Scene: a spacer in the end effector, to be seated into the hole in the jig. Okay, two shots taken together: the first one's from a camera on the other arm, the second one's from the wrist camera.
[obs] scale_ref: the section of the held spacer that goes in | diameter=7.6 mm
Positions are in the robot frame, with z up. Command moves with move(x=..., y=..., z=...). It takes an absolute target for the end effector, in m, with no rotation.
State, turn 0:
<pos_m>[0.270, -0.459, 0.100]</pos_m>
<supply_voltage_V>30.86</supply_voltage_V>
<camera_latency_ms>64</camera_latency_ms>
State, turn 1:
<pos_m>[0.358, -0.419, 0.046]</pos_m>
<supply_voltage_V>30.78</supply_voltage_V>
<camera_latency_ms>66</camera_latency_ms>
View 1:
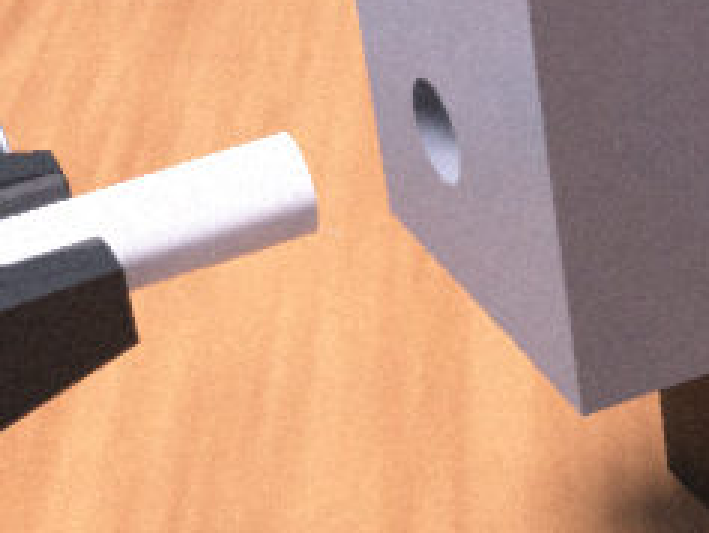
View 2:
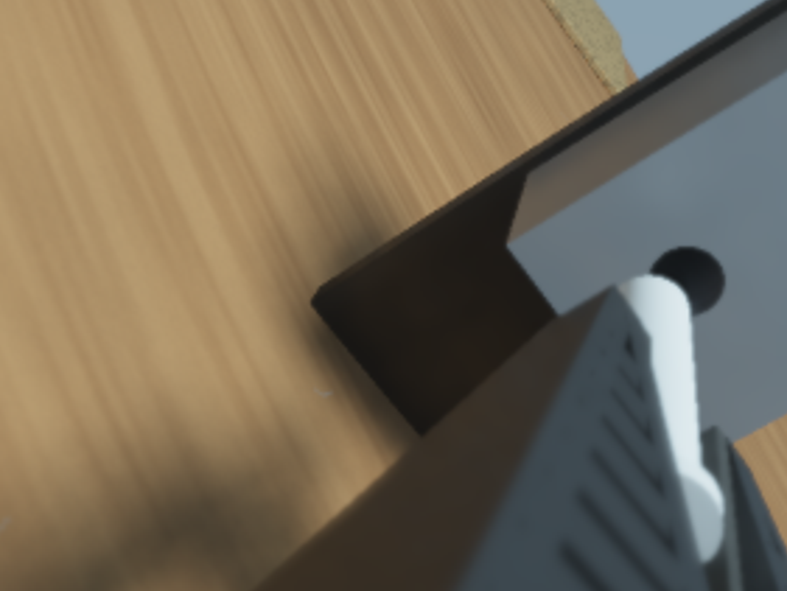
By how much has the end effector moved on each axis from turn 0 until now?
[0.088, 0.040, -0.054]

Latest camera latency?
66 ms
